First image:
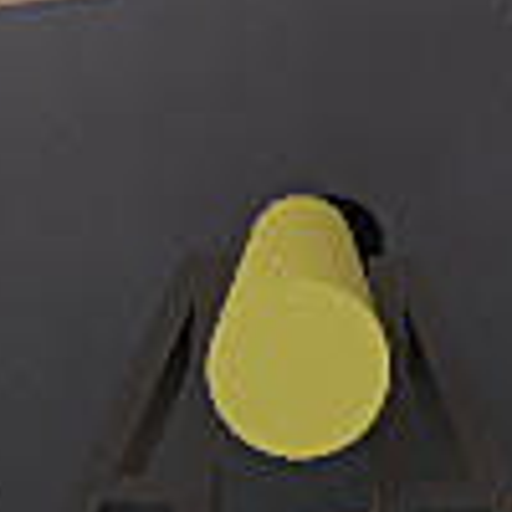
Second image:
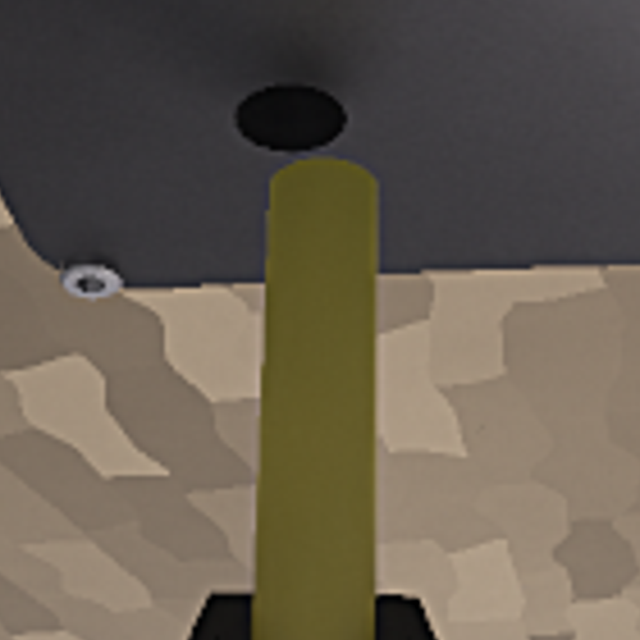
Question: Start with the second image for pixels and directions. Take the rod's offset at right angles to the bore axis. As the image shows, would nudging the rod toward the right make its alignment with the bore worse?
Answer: Yes

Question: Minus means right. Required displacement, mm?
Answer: 3.2 mm

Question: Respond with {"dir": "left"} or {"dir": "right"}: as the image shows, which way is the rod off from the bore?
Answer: {"dir": "right"}
